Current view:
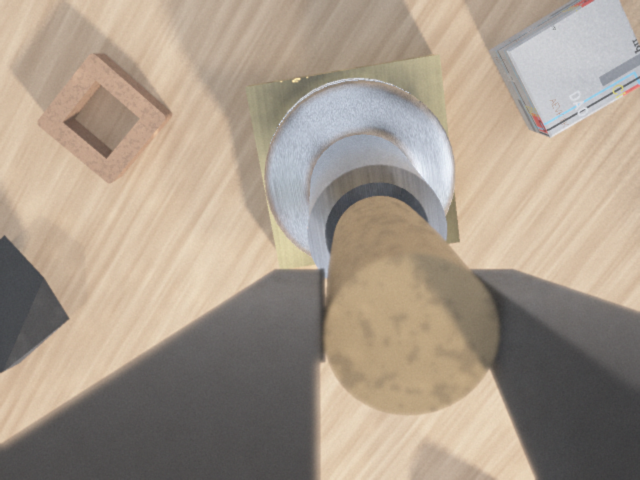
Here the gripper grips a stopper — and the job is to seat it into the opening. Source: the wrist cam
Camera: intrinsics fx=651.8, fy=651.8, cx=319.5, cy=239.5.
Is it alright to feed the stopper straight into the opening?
Yes. It's lined up and straight, so guide it straight in.

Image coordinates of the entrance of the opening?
[377, 233]

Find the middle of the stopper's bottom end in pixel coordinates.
[379, 240]

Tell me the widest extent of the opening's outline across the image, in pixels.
105

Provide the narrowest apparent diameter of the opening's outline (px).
99

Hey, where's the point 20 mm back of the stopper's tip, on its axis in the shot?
[390, 275]

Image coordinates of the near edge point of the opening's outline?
[361, 184]

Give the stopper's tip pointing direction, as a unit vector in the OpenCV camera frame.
[0.00, -0.26, 0.97]

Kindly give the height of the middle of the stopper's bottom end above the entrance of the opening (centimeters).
0.47

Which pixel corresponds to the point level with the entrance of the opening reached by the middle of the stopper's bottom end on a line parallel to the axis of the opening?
[376, 233]
